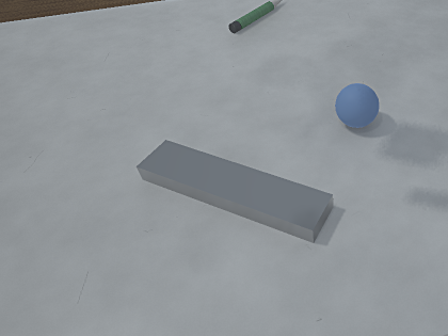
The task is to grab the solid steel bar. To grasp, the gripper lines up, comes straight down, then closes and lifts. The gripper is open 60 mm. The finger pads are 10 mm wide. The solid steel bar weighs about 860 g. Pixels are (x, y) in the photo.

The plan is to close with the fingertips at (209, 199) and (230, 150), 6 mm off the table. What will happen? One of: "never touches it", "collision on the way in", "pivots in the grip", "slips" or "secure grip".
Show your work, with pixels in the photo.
Way in: a finger hits the solid steel bar at (212, 192).
Answer: collision on the way in
